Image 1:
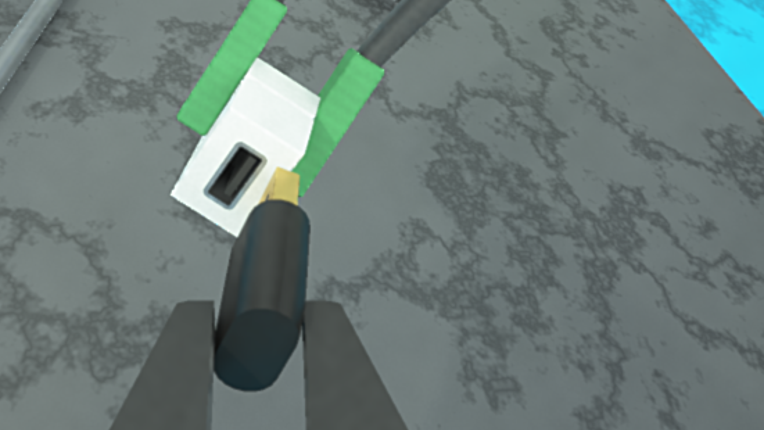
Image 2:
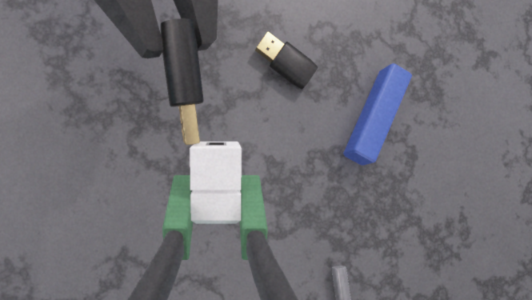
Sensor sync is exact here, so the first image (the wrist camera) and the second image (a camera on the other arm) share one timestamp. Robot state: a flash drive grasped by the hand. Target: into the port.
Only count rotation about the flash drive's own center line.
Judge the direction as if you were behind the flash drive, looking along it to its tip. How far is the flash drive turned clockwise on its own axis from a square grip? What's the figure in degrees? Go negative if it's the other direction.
+22
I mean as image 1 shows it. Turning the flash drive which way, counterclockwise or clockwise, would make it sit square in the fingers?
Counterclockwise
